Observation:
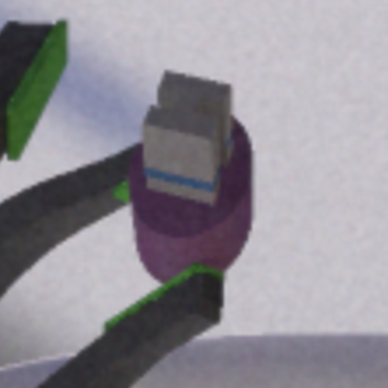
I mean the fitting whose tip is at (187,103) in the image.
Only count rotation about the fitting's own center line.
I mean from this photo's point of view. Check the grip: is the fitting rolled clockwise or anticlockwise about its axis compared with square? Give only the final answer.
clockwise

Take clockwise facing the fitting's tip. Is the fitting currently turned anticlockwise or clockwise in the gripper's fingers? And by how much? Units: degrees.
clockwise, 18°
